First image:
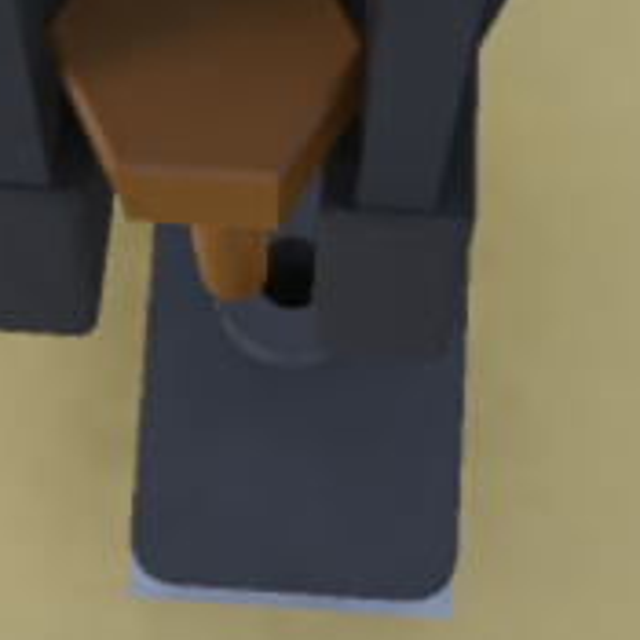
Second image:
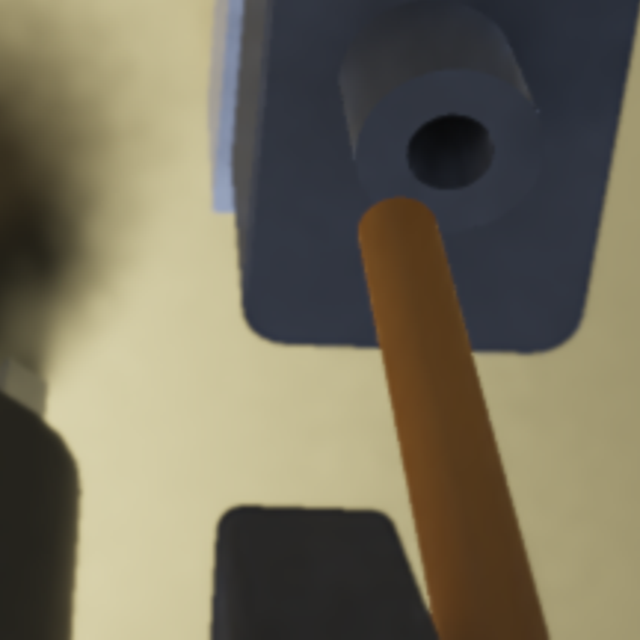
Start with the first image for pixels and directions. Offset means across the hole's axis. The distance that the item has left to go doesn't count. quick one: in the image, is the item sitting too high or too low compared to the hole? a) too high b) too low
b

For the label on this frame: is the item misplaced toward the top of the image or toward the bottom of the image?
Bottom

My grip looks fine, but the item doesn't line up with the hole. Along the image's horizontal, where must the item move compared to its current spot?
To the right of it.

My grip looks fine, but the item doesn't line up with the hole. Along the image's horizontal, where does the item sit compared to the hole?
To the left of it.
